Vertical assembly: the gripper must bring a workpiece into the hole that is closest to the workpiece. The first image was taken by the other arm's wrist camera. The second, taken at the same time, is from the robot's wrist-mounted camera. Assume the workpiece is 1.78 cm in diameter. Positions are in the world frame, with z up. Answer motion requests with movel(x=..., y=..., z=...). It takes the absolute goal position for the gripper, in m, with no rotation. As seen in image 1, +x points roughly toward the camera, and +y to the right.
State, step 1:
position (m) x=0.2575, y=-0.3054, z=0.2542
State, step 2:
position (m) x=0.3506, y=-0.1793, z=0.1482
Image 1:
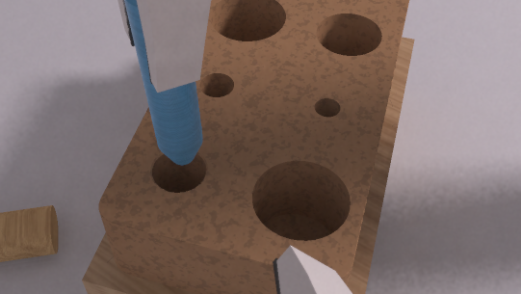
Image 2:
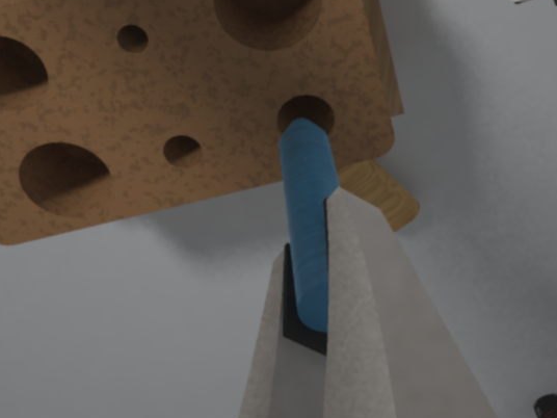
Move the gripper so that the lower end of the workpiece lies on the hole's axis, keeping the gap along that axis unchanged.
movel(x=0.3515, y=-0.1816, z=0.1482)

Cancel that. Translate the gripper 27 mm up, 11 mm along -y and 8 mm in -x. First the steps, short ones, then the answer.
Now at x=0.3506, y=-0.1793, z=0.1482
Move by x=-0.0080, y=-0.0110, z=0.0270
x: 0.3506 - 0.0080 = 0.3426
y: -0.1793 - 0.0110 = -0.1903
z: 0.1482 + 0.0270 = 0.1752
So: movel(x=0.3426, y=-0.1903, z=0.1752)

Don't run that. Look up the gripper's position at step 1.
x=0.2575, y=-0.3054, z=0.2542
